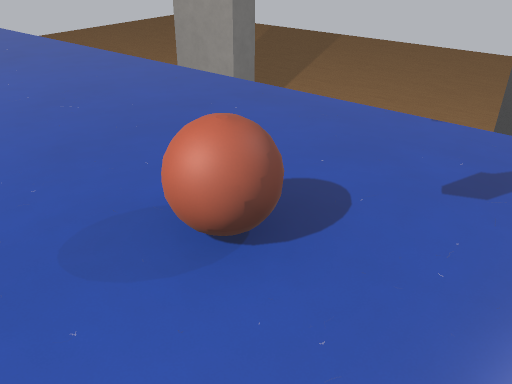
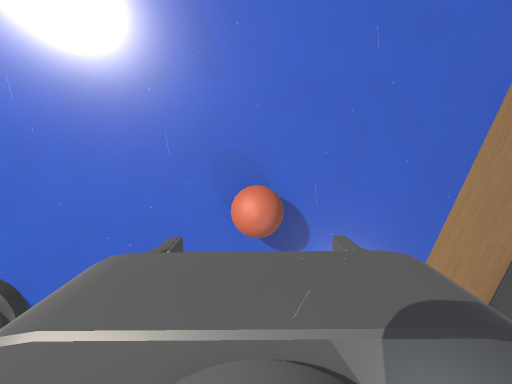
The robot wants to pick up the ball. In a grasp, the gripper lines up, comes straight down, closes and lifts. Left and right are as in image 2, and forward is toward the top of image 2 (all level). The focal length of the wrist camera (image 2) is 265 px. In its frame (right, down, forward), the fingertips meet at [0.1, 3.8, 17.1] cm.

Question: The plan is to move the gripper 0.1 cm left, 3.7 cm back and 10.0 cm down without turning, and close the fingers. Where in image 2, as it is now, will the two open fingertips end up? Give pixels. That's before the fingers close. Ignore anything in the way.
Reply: [210, 249] and [302, 249]

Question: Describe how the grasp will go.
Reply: The fingers miss it, and close on air.
